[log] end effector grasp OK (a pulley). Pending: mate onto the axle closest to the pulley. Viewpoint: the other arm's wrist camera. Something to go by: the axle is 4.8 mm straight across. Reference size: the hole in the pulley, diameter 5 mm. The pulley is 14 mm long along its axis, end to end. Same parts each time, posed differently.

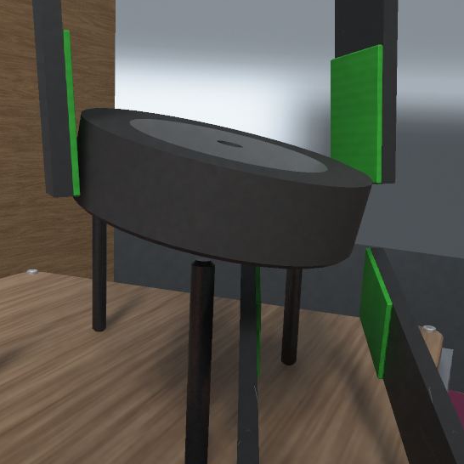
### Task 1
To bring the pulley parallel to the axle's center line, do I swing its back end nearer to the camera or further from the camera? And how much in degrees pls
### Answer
Further, 7°
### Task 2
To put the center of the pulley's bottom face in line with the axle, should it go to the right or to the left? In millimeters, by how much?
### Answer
Left, 1.7 mm

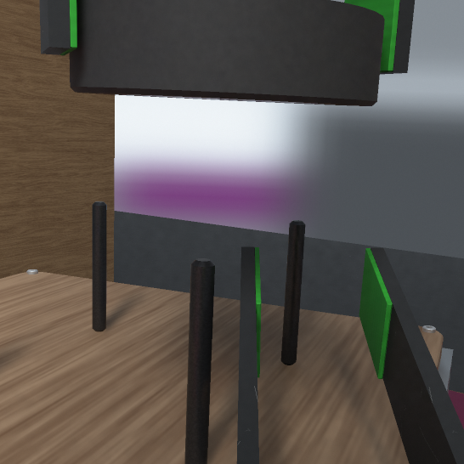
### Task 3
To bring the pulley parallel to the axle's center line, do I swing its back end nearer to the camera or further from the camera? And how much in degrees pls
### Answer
Further, 2°
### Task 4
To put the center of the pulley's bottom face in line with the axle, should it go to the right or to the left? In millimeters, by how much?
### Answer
Left, 2.9 mm

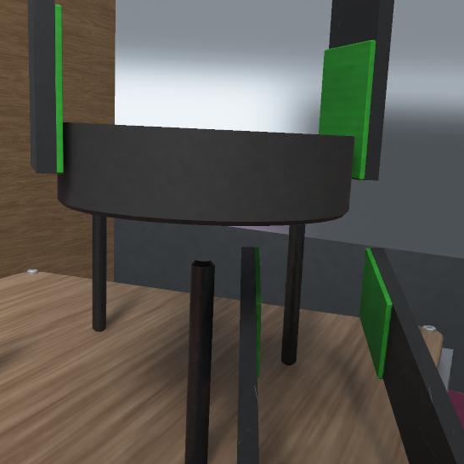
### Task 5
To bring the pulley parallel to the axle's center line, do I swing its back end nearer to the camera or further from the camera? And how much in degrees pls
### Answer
0°
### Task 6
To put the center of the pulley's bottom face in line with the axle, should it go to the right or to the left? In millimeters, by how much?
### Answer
0.0 mm

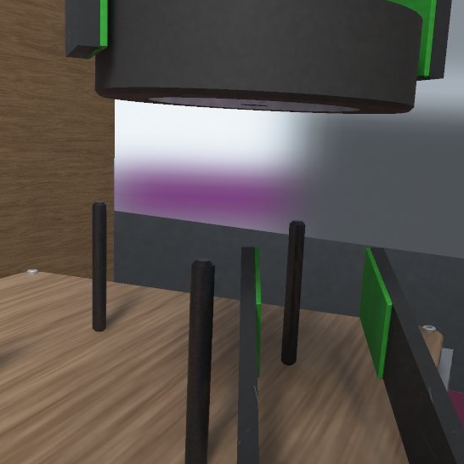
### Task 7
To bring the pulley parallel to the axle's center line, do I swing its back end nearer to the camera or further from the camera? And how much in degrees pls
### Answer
0°
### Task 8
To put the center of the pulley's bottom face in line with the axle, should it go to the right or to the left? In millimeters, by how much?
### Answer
Left, 8.3 mm

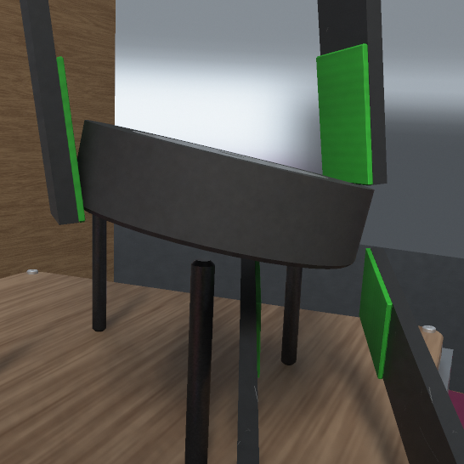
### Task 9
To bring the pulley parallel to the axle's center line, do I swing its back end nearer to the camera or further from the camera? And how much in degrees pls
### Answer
Nearer, 1°
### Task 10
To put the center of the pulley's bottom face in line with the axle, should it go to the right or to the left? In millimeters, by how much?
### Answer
Left, 1.9 mm

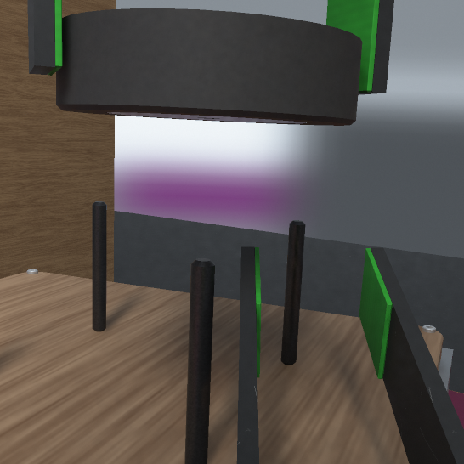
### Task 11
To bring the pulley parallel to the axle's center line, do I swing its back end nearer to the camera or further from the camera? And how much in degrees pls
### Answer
0°
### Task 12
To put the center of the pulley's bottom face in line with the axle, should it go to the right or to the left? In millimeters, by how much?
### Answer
0.0 mm

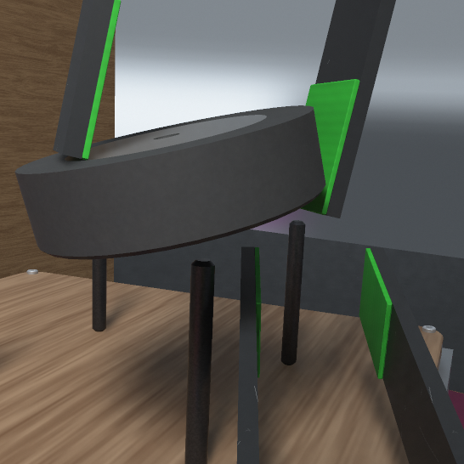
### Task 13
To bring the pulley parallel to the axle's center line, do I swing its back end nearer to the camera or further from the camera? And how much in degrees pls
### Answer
Further, 5°
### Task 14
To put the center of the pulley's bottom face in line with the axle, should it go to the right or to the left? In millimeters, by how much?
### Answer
Right, 4.1 mm

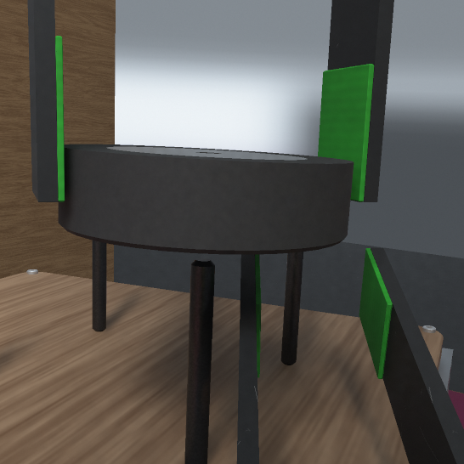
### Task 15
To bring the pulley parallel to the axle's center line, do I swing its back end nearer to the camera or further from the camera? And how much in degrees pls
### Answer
0°
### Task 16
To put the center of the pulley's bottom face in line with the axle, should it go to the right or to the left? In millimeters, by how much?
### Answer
Left, 0.1 mm
